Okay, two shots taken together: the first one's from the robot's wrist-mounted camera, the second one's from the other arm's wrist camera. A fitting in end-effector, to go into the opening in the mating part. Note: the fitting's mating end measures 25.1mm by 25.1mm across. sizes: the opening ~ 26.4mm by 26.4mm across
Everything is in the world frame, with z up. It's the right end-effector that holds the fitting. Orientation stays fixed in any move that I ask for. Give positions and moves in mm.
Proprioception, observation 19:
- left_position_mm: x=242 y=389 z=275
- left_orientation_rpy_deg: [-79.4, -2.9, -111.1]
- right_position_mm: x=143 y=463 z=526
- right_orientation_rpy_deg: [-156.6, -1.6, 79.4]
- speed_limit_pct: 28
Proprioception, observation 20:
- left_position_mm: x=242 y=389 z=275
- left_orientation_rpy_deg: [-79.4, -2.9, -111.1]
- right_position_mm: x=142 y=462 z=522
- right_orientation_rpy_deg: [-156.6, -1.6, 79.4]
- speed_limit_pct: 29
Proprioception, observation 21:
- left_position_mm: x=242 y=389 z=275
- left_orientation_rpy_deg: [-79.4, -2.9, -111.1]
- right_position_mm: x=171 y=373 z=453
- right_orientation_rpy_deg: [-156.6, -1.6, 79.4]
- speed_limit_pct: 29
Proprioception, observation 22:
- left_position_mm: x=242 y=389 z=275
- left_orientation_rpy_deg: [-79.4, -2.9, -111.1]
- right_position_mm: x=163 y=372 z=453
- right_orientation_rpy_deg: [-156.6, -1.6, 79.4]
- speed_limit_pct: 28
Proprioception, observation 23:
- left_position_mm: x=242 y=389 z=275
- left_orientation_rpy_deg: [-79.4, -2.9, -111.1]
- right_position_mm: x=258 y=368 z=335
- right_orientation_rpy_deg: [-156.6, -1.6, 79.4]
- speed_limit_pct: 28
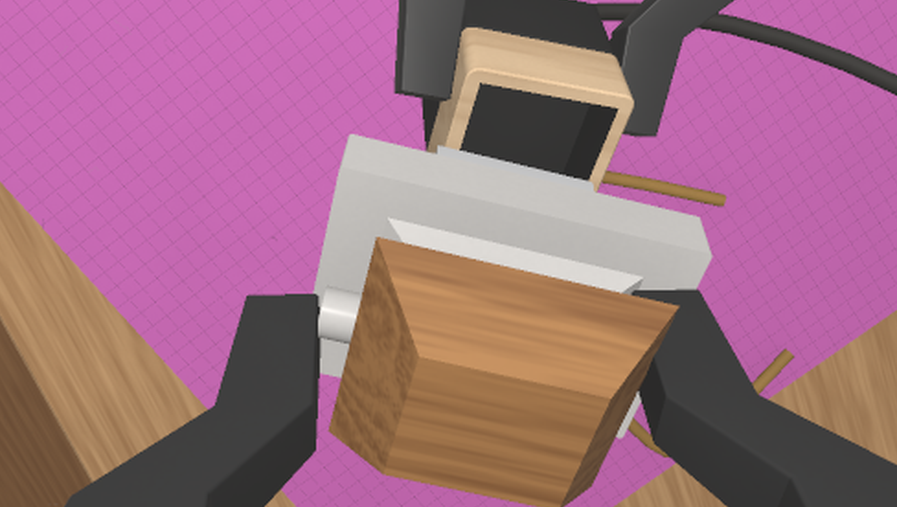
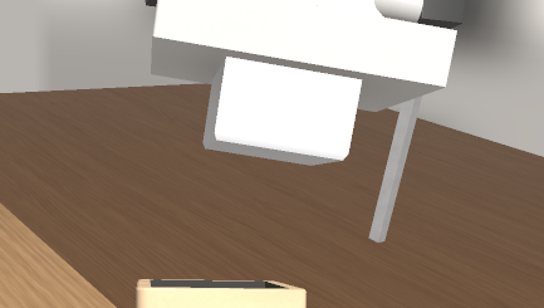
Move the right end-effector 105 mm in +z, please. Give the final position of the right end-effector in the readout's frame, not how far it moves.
x=258 y=368 z=440
